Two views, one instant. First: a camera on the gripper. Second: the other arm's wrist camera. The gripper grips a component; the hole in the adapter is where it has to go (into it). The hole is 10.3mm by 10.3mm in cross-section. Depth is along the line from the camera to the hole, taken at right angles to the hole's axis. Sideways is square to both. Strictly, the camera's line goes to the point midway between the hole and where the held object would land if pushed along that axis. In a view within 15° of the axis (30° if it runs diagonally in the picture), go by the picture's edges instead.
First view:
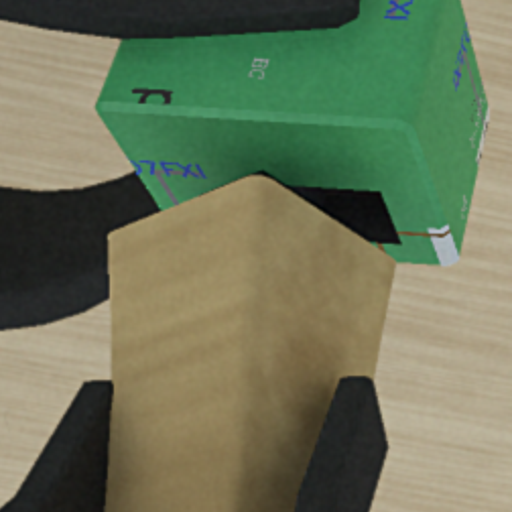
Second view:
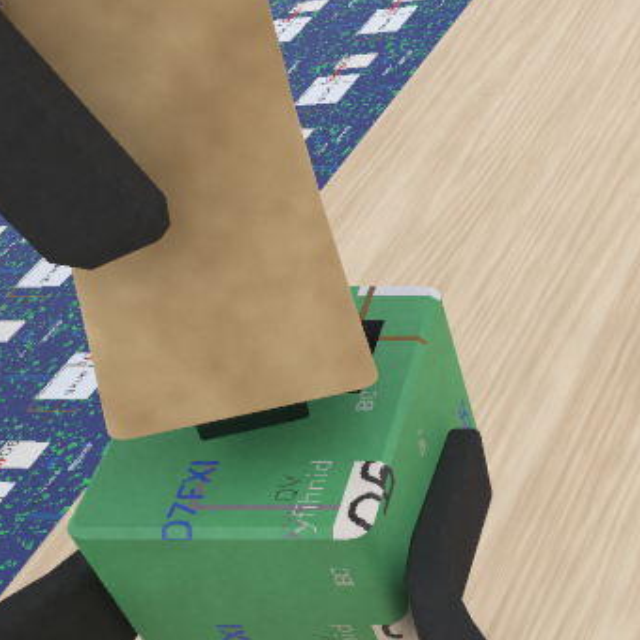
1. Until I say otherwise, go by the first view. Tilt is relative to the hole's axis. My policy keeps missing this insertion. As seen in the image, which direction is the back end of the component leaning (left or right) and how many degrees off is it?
Right, 10 degrees
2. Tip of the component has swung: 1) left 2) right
1
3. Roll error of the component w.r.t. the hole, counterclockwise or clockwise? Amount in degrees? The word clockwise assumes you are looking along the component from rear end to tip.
counterclockwise, 26°
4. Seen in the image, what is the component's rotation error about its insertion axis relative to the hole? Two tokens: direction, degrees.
anticlockwise 26
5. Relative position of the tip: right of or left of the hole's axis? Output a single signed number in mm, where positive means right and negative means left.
-8.8
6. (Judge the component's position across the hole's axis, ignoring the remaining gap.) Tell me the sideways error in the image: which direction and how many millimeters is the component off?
Left, 8.8 mm
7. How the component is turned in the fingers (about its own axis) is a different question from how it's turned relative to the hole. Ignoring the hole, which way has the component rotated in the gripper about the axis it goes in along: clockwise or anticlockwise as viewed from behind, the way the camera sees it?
anticlockwise
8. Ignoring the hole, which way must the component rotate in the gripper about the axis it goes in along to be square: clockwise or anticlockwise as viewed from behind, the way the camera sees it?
clockwise
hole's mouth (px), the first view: (346, 215)
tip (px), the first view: (261, 201)
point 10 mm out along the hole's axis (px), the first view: (325, 292)
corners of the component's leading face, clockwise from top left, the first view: (199, 195), (262, 169), (321, 207), (260, 231)
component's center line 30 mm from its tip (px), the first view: (238, 459)
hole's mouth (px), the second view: (320, 355)
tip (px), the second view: (249, 402)
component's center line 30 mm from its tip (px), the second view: (164, 90)
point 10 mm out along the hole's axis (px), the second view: (289, 275)
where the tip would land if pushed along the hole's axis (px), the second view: (255, 413)
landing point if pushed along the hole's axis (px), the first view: (264, 190)
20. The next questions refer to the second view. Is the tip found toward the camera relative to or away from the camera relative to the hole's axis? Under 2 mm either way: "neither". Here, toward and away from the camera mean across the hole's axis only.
toward
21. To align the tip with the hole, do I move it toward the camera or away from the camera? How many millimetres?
away, 4.8 mm
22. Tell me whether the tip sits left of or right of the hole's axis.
left
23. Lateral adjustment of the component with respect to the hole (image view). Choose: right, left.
Right
